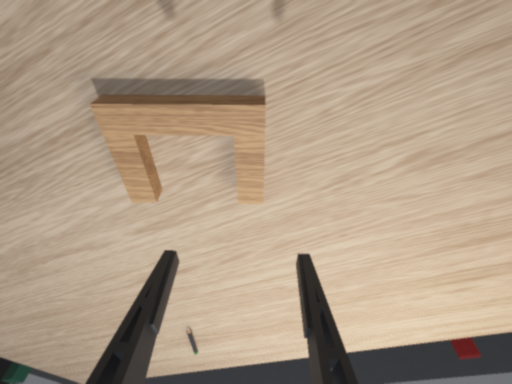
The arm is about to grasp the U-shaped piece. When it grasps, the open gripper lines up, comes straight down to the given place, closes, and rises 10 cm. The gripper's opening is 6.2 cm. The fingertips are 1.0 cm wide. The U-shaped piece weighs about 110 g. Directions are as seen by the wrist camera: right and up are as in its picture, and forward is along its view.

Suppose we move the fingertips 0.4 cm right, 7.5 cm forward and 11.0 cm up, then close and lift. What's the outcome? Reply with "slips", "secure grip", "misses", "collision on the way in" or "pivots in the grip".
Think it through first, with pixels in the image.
Open fingertips: (210, 98) and (286, 100)
Their height above the table: 1.4 cm
Way in: a finger hits the U-shaped piece at (207, 107).
Answer: collision on the way in

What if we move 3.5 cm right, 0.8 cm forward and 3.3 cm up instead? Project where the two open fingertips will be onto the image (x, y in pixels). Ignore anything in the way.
(246, 192) and (357, 194)

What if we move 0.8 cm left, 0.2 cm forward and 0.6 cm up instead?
(164, 244) and (281, 247)

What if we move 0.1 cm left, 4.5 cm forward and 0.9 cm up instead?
(196, 226) and (284, 228)

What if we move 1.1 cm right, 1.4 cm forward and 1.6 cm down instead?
(204, 277) and (311, 279)
